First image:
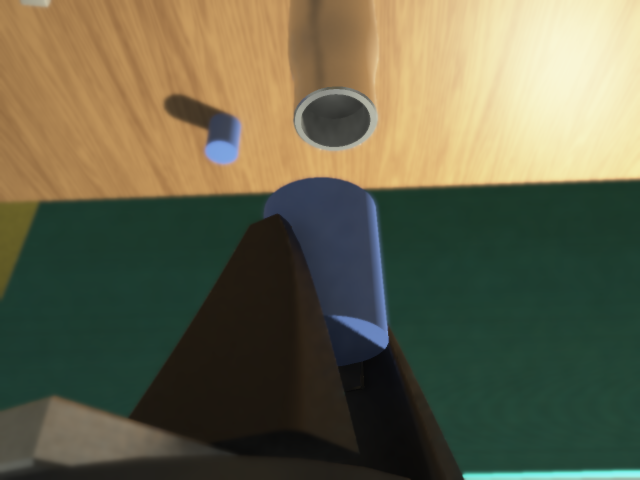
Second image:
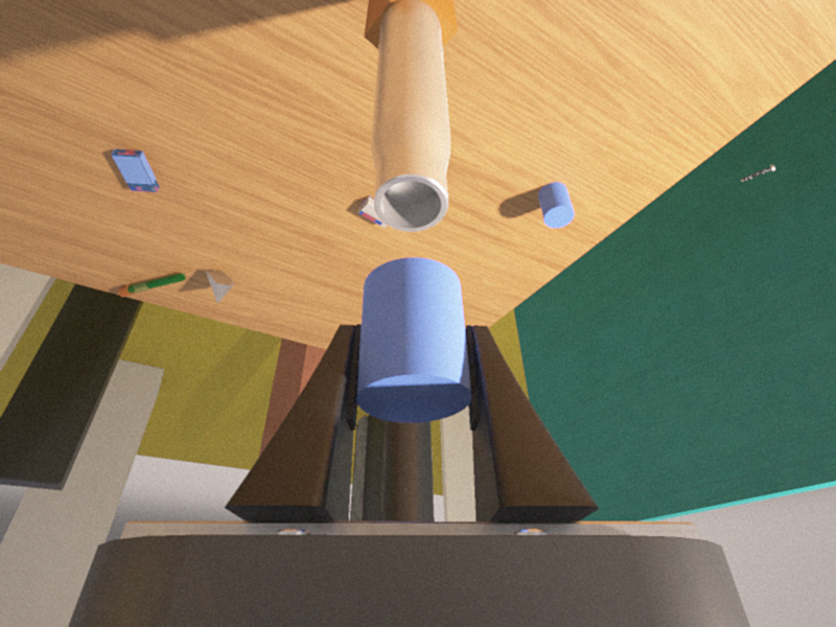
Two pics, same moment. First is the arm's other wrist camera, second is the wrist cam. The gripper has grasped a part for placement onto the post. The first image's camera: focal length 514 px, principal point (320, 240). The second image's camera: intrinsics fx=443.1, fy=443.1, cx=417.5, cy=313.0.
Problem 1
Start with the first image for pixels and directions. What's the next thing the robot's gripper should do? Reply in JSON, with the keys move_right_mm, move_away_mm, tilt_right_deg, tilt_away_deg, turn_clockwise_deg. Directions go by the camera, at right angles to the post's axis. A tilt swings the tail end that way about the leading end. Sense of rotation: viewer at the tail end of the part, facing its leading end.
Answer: {"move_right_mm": 4.1, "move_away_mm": -2.6, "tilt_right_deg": -1, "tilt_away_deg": -1, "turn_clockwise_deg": 0}
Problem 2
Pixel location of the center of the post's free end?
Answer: (335, 122)
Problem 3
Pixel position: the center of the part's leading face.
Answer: (319, 212)
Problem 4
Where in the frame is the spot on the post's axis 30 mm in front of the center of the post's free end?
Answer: (338, 217)
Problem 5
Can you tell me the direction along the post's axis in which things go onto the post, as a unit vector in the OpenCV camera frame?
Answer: [-0.01, -0.82, 0.57]
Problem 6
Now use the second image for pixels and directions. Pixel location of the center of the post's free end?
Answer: (411, 205)
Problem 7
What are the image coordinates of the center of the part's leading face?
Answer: (411, 289)
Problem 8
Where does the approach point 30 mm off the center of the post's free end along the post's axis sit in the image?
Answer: (411, 287)
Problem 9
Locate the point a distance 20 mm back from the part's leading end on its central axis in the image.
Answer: (413, 355)
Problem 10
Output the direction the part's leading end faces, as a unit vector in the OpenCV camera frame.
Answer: [-0.03, -0.82, 0.58]
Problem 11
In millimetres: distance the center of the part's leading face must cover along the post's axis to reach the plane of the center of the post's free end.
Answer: 26.6 mm
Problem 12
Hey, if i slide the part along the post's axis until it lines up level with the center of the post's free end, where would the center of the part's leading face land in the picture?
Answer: (411, 218)
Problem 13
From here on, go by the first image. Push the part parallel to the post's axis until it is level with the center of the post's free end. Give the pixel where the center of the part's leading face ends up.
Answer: (319, 130)
